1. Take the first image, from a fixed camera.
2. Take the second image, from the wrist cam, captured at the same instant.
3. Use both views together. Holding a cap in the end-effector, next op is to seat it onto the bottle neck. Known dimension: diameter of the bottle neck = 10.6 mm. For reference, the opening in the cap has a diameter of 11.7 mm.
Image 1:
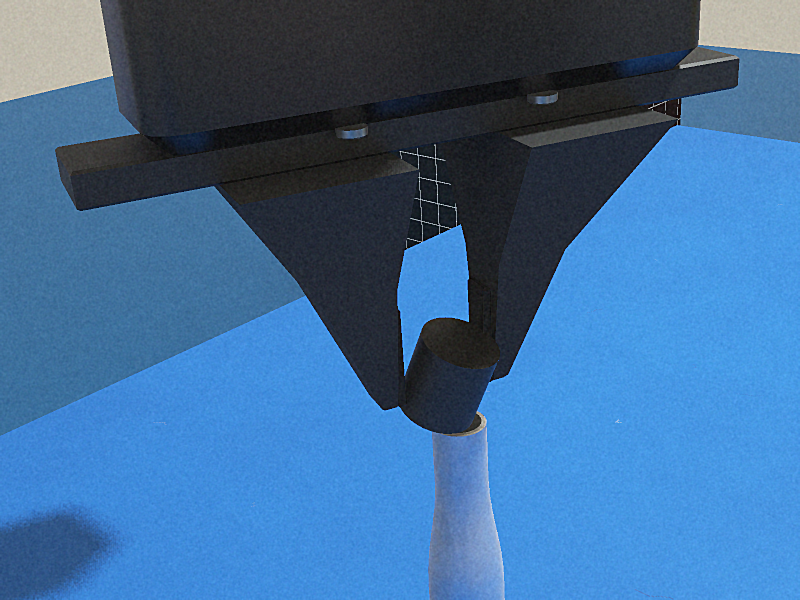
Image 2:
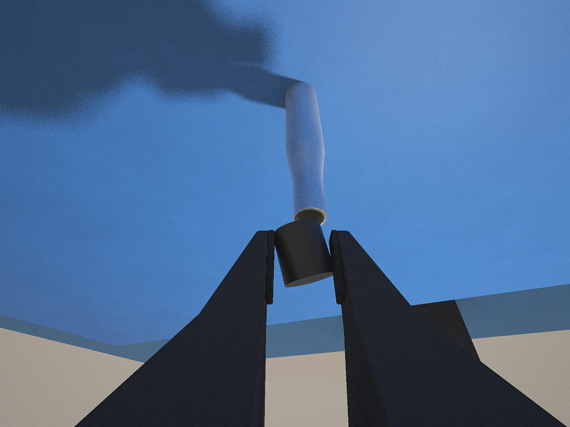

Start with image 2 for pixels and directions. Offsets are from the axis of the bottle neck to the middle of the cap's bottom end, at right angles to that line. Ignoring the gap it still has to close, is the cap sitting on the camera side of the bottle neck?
Yes
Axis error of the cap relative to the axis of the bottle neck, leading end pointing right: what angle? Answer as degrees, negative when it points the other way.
-12
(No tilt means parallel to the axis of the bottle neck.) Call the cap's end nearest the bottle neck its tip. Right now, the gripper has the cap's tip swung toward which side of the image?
Left
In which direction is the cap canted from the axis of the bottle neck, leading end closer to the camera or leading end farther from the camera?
closer
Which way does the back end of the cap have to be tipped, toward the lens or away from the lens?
Toward the lens
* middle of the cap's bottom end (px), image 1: [435, 407]
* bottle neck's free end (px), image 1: [458, 421]
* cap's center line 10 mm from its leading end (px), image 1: [451, 367]
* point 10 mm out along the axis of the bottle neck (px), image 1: [456, 375]
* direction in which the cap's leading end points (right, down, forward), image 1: [-0.28, 0.80, 0.53]
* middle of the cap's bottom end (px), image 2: [296, 229]
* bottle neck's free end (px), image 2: [310, 218]
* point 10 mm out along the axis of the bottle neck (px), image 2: [312, 245]
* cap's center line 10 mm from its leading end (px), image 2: [304, 260]
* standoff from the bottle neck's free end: 4 mm
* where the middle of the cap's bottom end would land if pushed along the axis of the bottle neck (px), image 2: [295, 218]
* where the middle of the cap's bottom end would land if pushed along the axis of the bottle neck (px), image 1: [436, 426]
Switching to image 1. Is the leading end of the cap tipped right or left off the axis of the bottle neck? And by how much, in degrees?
20° left
